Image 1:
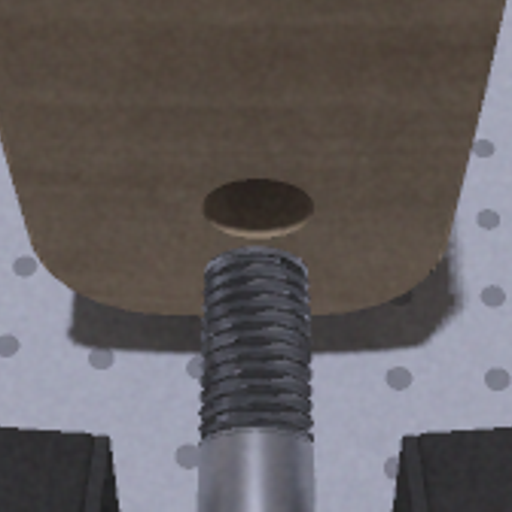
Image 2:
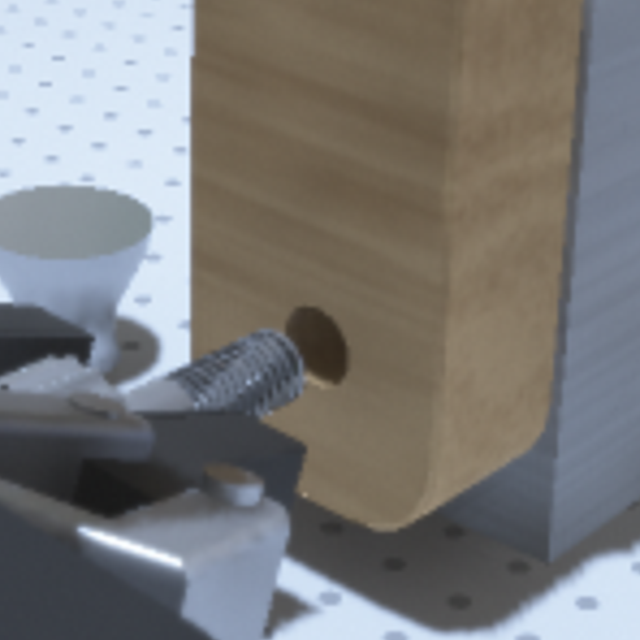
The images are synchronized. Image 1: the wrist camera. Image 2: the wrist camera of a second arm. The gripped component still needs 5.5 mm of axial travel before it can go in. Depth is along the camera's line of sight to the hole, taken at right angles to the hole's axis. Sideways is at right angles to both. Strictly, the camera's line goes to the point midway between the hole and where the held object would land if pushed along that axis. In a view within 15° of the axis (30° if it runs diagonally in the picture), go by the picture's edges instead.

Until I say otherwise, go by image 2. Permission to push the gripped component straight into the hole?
Yes. It's lined up and straight, so push it straight in.
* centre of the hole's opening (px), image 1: (258, 209)
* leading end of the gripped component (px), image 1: (256, 269)
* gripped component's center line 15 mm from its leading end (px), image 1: (256, 452)
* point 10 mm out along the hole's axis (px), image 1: (258, 321)
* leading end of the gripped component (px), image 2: (278, 364)
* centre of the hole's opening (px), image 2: (316, 346)
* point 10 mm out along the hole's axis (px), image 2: (248, 379)
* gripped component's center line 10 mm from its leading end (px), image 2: (207, 399)
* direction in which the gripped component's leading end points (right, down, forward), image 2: [0.57, -0.16, 0.80]
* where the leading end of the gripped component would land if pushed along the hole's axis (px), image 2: (315, 346)
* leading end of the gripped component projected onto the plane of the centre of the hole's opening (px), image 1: (256, 209)
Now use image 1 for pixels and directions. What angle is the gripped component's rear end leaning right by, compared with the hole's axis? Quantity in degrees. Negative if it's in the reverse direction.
0.0
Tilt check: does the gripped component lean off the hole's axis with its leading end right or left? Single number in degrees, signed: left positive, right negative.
0.0
